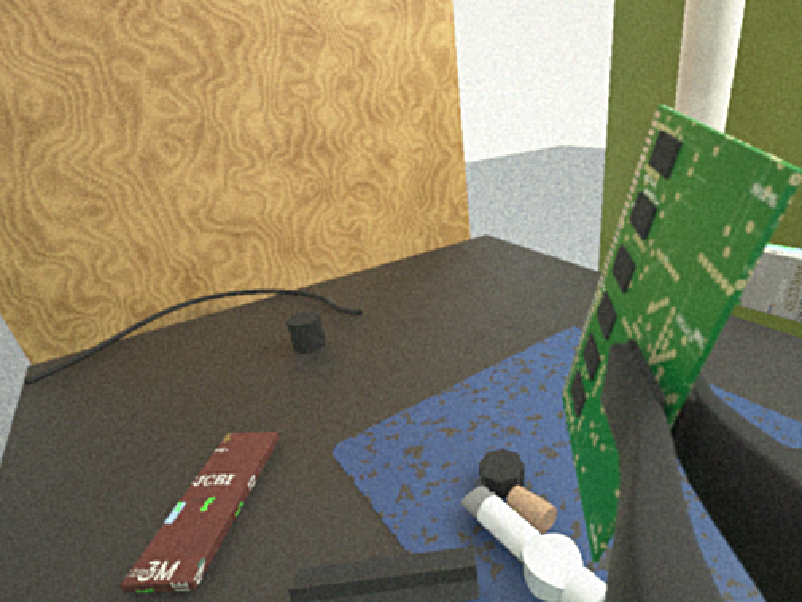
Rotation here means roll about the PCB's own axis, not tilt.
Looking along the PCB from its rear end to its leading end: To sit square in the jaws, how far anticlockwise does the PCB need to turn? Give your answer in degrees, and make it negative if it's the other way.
9
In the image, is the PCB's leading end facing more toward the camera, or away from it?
Away
